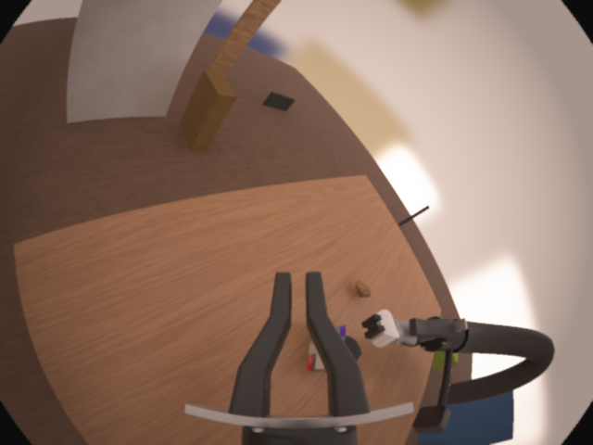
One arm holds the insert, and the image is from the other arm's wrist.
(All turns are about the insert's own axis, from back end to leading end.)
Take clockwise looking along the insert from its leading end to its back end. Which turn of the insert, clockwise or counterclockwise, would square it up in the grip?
Clockwise
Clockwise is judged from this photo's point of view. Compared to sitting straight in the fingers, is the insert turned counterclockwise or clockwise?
Counterclockwise
